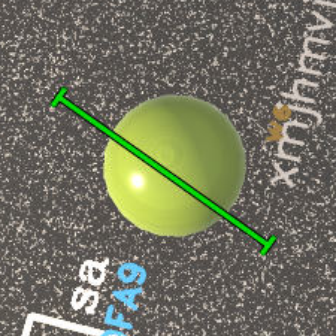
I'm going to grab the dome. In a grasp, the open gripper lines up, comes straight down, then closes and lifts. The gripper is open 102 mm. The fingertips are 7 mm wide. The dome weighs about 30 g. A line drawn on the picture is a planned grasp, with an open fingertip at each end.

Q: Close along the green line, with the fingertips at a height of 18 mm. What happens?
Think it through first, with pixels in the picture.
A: Open fingertips: (58, 97) and (268, 245)
Way in: clear.
The fingers overlap it by 11 mm from their tips.
They meet a corner or a slope.
That's too steep for friction to hold.
Answer: It slips out of the fingers as they lift.
